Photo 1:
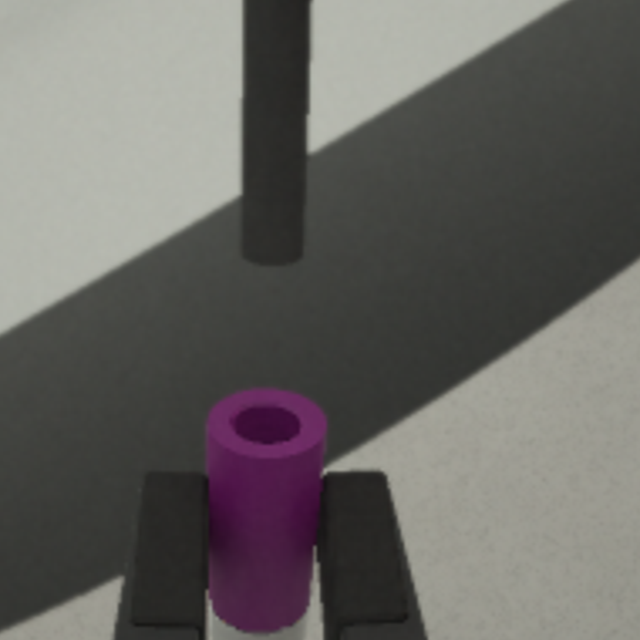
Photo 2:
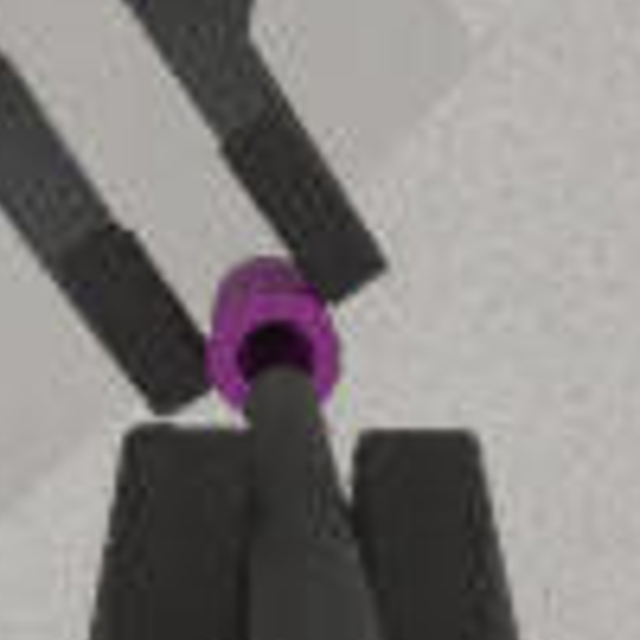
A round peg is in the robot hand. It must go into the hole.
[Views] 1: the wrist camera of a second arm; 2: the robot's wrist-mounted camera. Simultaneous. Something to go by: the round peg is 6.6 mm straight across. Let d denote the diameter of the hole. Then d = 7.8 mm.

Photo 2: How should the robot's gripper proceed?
It's lined up and straight, so push it straight in.
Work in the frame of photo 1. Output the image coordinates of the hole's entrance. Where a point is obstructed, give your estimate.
[267, 421]
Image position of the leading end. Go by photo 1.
[271, 252]
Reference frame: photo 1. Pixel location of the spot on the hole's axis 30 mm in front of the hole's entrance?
[274, 175]
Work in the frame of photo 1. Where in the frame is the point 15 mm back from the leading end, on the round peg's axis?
[275, 112]
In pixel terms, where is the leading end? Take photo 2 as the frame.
[282, 404]
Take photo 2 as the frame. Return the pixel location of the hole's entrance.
[275, 359]
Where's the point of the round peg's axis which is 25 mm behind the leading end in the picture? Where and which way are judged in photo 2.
[292, 478]
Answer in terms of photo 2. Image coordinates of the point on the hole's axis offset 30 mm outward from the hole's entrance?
[284, 427]
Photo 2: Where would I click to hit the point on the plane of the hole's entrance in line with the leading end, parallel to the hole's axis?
[275, 358]
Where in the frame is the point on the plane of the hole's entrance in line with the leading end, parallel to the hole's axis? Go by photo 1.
[266, 421]
